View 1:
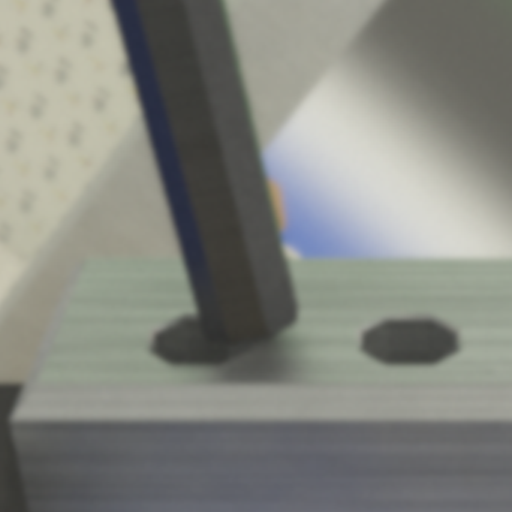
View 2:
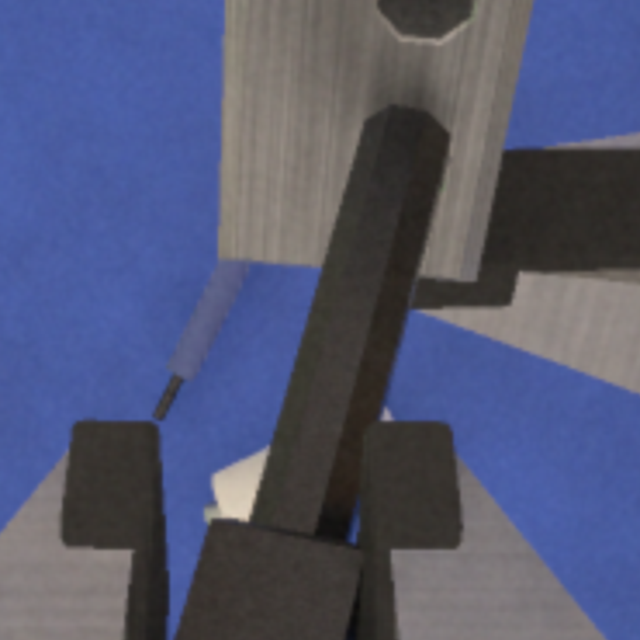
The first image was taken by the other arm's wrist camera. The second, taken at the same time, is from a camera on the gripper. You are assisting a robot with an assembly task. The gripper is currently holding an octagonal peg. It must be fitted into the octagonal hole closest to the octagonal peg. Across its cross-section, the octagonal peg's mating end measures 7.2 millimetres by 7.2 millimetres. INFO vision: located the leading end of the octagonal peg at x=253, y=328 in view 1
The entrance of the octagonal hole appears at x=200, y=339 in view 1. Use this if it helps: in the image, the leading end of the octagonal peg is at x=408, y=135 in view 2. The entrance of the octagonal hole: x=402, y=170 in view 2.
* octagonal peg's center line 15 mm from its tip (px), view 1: x=202, y=130
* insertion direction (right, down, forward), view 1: [0.00, 0.78, 0.62]
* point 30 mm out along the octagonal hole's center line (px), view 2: x=392, y=424
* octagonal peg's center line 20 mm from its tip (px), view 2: x=355, y=327
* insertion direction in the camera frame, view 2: [0.07, -0.81, 0.59]
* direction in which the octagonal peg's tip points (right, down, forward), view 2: [0.24, -0.88, 0.41]
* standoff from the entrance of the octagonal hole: 0.001 m
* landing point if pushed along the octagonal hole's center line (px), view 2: x=408, y=128
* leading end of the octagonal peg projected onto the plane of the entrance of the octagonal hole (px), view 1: x=254, y=339

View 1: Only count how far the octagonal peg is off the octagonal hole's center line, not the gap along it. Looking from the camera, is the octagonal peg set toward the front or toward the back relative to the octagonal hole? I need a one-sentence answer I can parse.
It is set toward the front.

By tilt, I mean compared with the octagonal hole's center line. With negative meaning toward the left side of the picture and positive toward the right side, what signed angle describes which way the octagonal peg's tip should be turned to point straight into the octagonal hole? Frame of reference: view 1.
-10°

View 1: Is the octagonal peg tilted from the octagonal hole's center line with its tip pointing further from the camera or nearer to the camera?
nearer

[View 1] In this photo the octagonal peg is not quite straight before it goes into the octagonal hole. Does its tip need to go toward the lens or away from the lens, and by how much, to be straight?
Away from the lens, 11°

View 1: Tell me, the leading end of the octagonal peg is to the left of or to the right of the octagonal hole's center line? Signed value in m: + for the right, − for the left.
0.004

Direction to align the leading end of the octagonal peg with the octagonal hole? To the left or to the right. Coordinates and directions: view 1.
left
